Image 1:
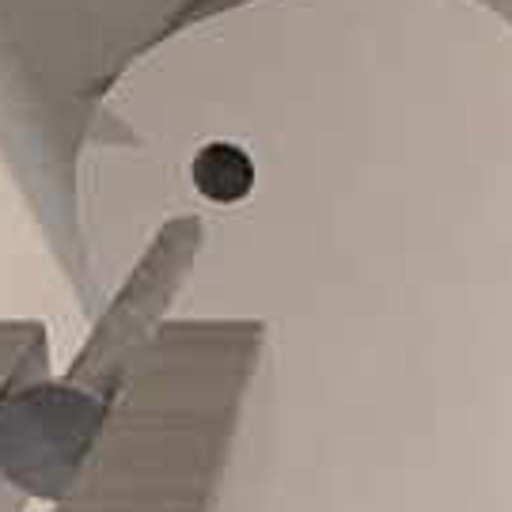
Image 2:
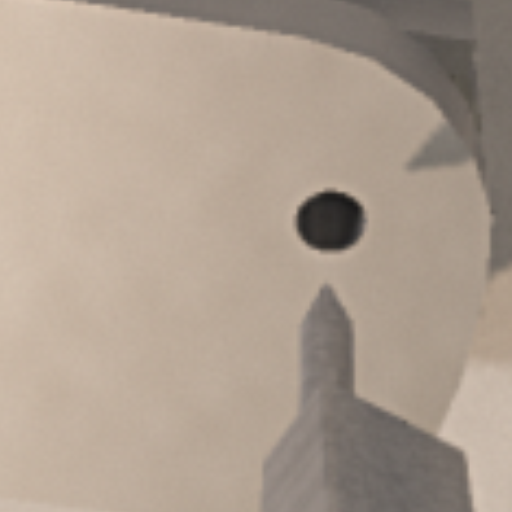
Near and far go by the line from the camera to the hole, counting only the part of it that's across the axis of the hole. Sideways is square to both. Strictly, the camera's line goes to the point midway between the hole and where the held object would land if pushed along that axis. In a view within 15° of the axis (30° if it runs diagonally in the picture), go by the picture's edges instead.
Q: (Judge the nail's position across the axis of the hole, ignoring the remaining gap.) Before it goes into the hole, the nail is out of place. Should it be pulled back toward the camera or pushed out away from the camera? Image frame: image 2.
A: Pushed out
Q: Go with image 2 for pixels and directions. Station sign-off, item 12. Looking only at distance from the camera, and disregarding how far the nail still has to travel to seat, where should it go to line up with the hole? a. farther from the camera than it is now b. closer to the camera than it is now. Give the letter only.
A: a
